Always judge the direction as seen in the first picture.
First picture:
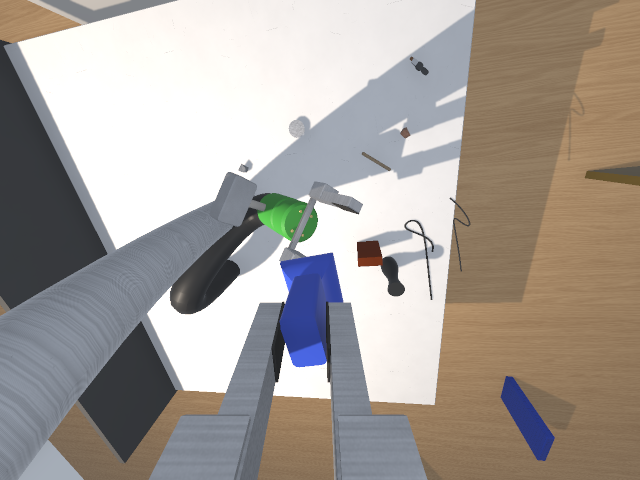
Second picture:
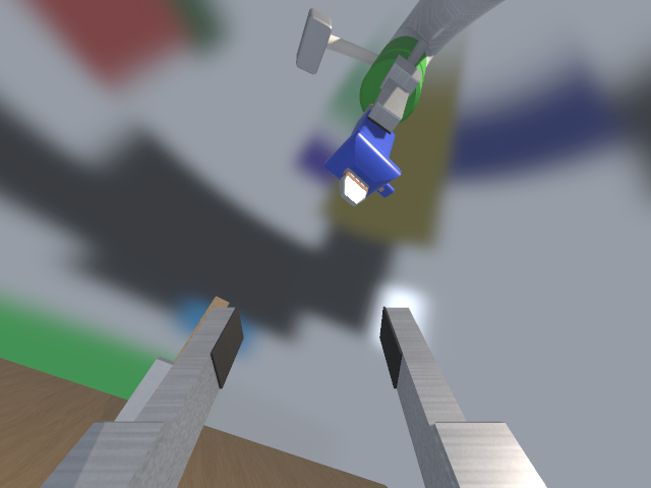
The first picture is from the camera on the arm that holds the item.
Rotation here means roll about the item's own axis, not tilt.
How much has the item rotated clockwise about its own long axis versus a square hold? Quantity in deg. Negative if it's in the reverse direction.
-12
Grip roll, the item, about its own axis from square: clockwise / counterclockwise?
Counterclockwise
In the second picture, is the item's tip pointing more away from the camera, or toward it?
Toward
